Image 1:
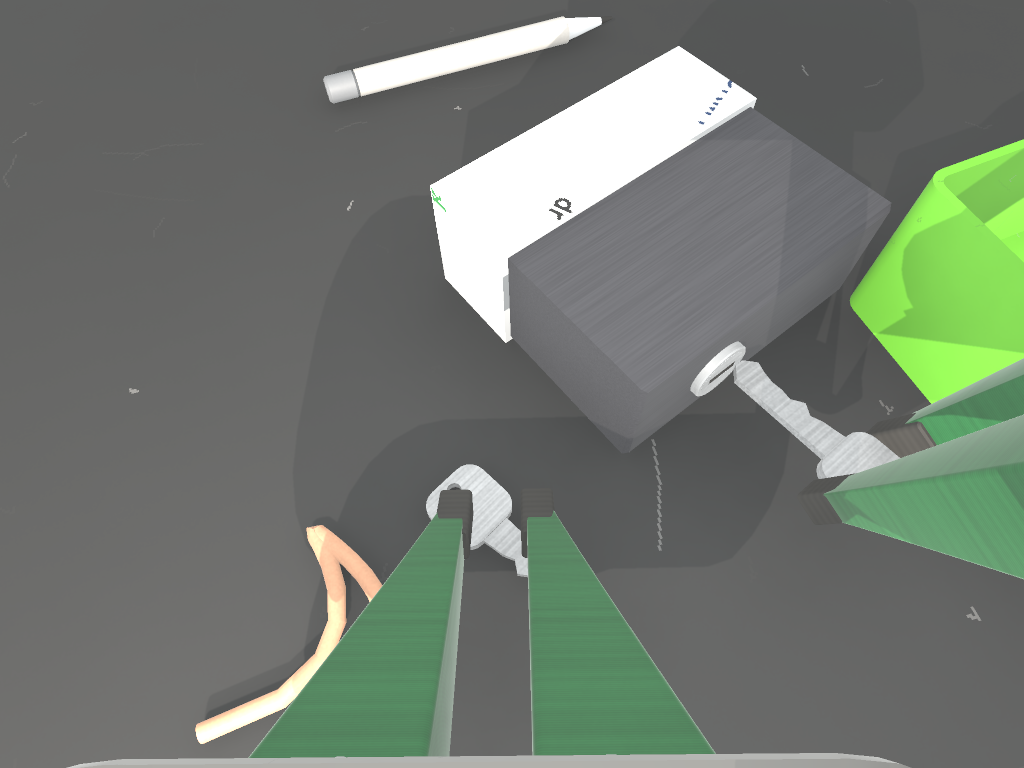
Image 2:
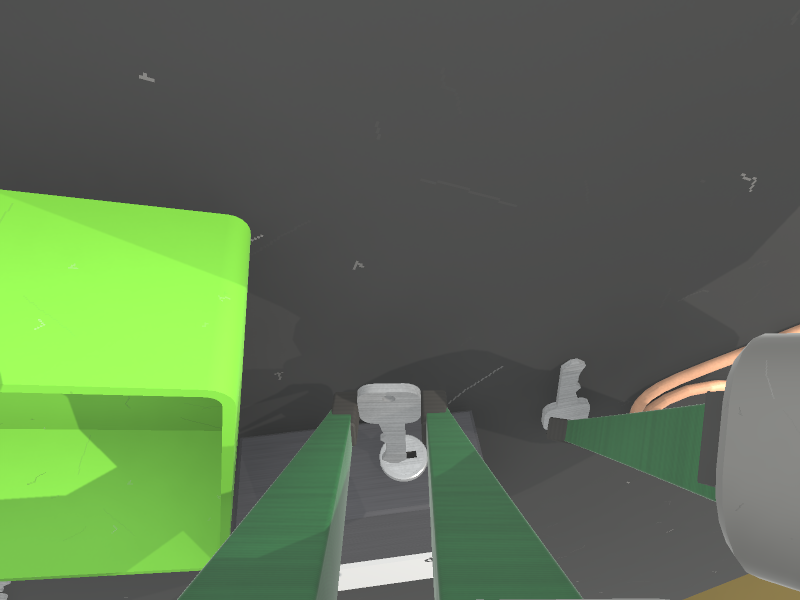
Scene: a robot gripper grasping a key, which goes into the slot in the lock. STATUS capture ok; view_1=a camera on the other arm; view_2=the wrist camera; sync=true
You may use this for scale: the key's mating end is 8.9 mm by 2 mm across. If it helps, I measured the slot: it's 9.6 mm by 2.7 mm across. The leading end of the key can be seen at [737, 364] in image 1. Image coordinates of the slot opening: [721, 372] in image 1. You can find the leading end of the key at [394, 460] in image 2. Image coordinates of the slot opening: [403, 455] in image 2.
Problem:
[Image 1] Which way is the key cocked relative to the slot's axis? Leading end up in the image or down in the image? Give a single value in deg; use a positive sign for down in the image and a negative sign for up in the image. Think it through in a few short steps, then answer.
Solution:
Leading end at [737, 364]
30 mm back along its center line: [831, 445]
If it were straight, that would be at [829, 446]
The difference has a component of 2.2 px up in the image
At about 4.21 px/mm, that's 2.2 / 4.21 = 0.5 mm
Its rear end leans asin(0.5 / 30) = 1° that way, so its leading end points down in the image
Answer: 1

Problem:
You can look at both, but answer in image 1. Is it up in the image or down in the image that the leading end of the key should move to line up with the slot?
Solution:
Down

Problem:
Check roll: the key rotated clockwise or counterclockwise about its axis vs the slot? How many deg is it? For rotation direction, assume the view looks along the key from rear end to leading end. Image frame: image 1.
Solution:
7° clockwise
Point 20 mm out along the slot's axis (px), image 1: [780, 425]
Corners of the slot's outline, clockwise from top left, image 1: [710, 380], [735, 360], [732, 365], [707, 385]
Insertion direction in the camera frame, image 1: [-0.61, -0.68, 0.41]
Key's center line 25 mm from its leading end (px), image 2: [391, 428]
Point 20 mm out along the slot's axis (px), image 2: [402, 429]
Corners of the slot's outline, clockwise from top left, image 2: [390, 453], [415, 450], [416, 457], [391, 460]
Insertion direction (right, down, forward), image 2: [0.02, 0.66, 0.75]
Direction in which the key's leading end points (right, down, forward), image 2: [0.03, 0.65, 0.76]
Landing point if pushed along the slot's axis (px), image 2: [394, 462]
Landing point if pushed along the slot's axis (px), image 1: [733, 361]

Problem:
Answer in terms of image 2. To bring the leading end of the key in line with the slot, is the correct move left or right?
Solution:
Right

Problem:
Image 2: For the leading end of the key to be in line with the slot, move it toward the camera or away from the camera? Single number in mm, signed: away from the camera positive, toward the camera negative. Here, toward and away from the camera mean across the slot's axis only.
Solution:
2.5

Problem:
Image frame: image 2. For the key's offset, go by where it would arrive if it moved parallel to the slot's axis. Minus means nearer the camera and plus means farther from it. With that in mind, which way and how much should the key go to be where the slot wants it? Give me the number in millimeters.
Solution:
+2.5 mm
